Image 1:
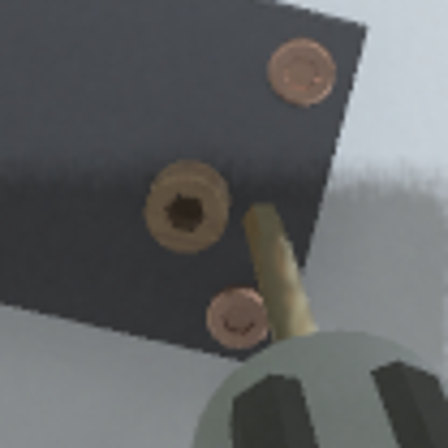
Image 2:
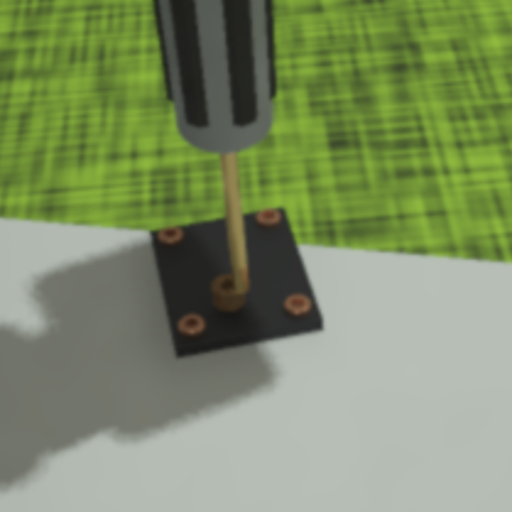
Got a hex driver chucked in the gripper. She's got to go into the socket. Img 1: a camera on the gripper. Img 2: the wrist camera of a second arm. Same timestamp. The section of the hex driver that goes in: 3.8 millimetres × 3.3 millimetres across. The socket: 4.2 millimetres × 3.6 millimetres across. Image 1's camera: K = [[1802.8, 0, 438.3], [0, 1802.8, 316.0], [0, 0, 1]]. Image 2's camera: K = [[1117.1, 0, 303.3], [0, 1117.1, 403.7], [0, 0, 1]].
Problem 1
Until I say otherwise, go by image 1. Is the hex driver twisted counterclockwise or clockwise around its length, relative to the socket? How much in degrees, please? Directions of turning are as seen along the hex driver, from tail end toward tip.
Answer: Can't tell exactly from this view: somewhere between 10.0° clockwise and 19.0° counterclockwise. I'd look again from closer, or from another side.
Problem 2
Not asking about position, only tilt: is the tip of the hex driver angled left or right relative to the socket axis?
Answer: Left
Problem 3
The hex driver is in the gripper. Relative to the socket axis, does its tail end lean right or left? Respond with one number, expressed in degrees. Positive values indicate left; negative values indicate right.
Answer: -7.8
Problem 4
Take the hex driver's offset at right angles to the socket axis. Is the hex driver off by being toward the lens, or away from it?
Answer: Toward the lens, 2 mm.
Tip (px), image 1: (261, 219)
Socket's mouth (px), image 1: (185, 214)
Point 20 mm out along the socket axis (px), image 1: (168, 276)
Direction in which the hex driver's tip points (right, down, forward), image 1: [-0.18, -0.37, 0.91]
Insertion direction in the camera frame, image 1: [-0.05, -0.34, 0.94]
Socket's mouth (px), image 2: (227, 283)
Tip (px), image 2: (241, 289)
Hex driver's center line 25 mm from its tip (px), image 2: (234, 219)
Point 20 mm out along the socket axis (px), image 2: (219, 222)
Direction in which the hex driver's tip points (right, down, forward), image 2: [0.02, 0.56, 0.83]
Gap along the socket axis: 4 mm
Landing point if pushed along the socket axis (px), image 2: (242, 301)
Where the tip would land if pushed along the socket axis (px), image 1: (263, 208)
